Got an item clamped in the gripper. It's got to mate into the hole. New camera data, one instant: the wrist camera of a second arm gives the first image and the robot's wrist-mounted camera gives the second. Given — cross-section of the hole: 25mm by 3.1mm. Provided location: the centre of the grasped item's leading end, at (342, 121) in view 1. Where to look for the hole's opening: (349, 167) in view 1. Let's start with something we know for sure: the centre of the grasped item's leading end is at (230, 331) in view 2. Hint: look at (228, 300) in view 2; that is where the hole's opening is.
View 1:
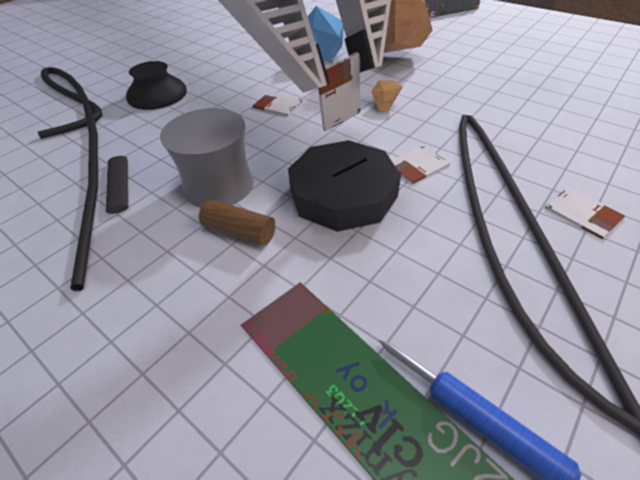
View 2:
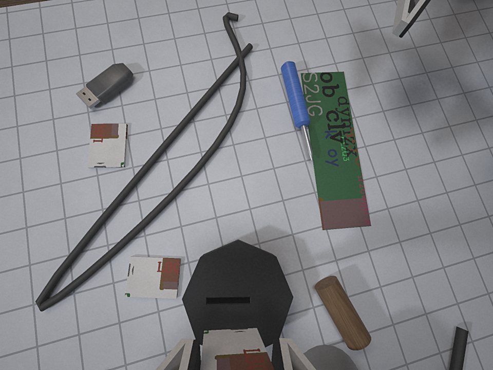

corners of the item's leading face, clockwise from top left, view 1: (322, 130), (358, 111), (360, 113), (325, 131)
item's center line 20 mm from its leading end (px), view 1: (339, 86)
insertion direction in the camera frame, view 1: [0.04, 0.68, 0.73]
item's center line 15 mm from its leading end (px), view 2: (233, 349)
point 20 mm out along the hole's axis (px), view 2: (227, 313)
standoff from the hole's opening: 0.028 m
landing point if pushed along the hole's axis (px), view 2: (231, 309)
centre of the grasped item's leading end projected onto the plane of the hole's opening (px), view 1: (341, 164)

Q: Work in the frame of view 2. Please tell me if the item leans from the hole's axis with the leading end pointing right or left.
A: left

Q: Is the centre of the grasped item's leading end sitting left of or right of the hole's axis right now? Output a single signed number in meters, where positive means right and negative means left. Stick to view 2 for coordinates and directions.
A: +0.002

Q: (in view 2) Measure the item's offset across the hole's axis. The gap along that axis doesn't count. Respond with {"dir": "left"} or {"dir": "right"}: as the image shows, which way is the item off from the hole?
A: {"dir": "right"}

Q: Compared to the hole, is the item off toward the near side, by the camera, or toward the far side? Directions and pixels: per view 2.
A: Toward the far side, 5 mm.

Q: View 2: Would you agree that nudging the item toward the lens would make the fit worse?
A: No

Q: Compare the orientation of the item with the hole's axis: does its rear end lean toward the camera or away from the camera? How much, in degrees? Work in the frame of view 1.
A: 3° toward

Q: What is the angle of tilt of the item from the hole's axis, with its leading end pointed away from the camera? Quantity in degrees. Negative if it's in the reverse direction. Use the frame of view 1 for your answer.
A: +3
